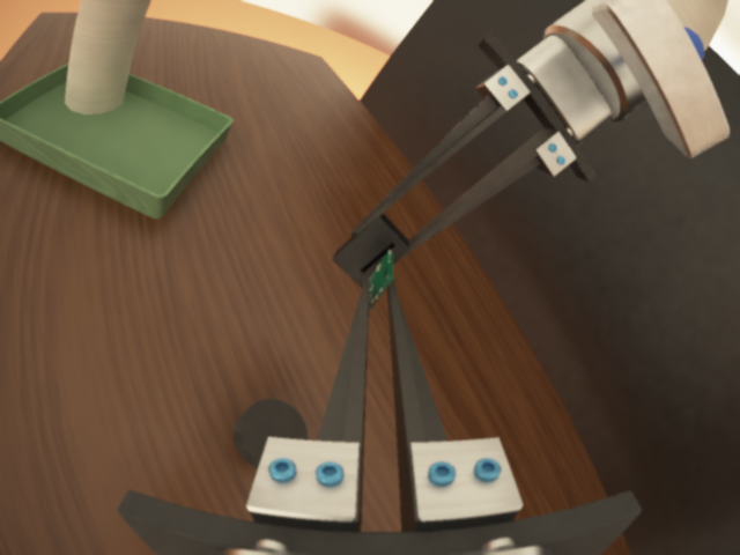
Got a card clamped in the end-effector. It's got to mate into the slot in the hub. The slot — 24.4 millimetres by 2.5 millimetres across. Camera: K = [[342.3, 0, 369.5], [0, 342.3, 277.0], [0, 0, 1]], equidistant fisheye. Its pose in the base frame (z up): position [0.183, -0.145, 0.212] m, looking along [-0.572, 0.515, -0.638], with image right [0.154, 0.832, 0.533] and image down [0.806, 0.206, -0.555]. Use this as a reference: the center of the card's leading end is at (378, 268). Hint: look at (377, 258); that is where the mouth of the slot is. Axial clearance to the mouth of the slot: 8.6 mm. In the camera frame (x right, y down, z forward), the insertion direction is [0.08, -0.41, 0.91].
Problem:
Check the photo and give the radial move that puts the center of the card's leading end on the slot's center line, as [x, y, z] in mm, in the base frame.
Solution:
[-1.3, -1.7, 1.1]

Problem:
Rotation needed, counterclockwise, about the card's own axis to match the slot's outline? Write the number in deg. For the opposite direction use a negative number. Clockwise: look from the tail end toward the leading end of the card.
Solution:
-14

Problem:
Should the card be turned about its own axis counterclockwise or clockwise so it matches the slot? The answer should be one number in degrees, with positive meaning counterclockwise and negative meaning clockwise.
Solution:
-14

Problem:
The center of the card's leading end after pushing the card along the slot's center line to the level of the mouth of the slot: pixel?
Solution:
(379, 262)

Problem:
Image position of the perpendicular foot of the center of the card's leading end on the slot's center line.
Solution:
(376, 264)

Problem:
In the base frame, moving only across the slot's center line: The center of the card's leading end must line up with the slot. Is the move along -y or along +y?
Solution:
-y

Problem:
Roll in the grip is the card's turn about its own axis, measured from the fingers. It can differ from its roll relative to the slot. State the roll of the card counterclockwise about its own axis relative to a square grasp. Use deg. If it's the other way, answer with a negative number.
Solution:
-32

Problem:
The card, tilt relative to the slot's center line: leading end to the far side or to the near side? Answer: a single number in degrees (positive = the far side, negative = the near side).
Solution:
-1

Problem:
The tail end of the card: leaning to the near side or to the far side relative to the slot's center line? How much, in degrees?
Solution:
1° to the far side

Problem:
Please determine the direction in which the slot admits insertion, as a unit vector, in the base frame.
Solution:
[-0.84, 0.45, -0.31]

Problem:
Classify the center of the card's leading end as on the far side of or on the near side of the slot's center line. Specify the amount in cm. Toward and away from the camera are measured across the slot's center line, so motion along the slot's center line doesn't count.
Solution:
0.20 cm to the far side

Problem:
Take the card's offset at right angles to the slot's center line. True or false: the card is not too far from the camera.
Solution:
False

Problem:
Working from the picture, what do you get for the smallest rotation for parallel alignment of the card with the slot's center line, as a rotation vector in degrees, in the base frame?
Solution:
[0, -1, -2]

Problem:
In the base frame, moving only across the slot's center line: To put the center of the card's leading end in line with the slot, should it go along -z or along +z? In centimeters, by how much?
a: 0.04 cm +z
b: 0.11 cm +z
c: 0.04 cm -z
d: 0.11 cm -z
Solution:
b

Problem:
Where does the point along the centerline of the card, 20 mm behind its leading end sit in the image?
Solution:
(377, 285)
